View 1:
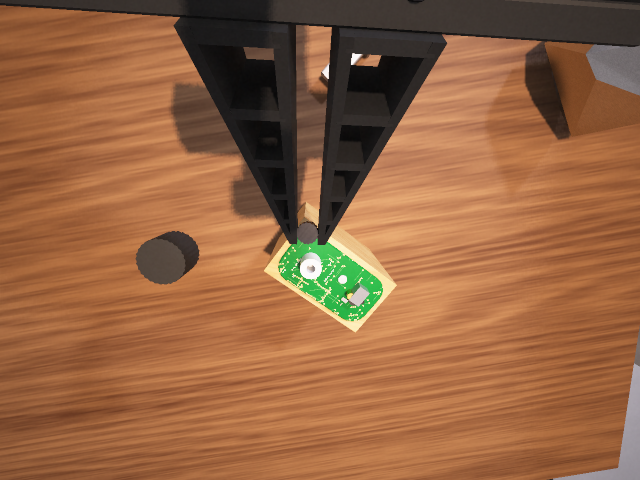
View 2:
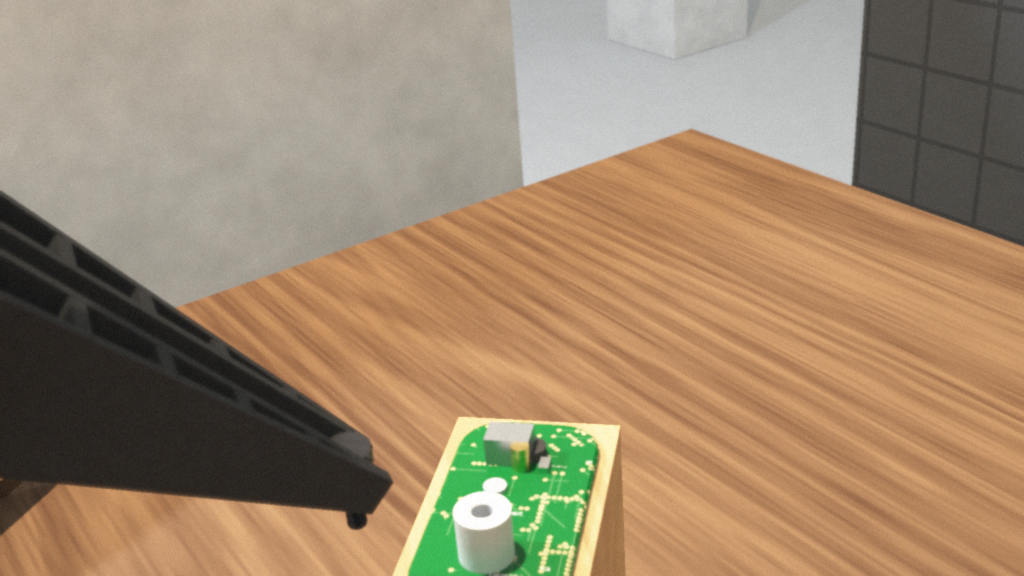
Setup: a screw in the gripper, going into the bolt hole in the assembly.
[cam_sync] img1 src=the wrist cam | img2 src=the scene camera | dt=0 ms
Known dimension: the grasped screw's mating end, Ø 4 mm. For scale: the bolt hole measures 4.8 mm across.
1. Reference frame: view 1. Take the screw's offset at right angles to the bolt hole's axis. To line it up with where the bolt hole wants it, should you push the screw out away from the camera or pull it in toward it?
Push out
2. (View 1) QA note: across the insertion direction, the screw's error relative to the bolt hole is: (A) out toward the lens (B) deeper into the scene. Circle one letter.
A
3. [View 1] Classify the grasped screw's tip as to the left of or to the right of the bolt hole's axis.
Right
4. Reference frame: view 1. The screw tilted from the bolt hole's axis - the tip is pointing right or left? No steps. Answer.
Right
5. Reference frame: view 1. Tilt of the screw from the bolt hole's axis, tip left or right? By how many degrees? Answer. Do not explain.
6 deg right
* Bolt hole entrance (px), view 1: (310, 269)
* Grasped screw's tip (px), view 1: (311, 225)
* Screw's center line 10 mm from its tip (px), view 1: (309, 229)
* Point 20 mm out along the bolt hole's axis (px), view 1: (311, 284)
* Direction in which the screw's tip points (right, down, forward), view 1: [0.06, -0.24, 0.97]
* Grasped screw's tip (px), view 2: (357, 523)
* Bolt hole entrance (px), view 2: (482, 510)
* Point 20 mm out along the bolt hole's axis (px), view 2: (473, 429)
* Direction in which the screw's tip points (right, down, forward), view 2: [0.04, 0.83, 0.55]
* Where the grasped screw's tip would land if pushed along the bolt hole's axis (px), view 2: (362, 552)
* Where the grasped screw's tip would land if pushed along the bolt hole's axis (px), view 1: (311, 222)
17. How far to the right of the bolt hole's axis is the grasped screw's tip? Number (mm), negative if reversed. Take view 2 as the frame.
-24.7
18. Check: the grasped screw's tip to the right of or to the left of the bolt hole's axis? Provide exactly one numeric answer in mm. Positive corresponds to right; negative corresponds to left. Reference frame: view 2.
-24.7
